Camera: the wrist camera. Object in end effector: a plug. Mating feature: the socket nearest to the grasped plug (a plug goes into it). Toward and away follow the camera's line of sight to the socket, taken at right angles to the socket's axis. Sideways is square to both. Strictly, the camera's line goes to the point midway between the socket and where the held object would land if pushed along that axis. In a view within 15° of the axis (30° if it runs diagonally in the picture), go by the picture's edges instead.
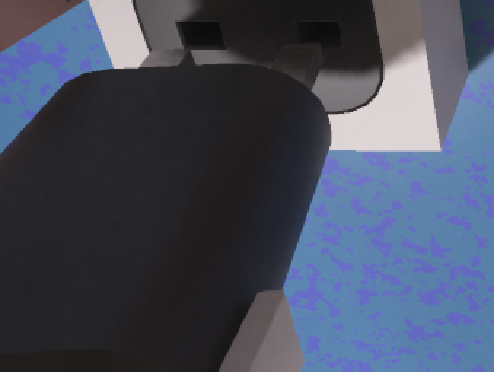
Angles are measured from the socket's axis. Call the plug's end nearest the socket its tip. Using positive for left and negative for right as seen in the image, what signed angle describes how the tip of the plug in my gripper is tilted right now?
10°
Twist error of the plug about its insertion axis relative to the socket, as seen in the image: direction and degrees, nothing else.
clockwise 2°
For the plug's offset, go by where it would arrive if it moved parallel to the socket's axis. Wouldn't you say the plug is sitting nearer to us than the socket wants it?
No
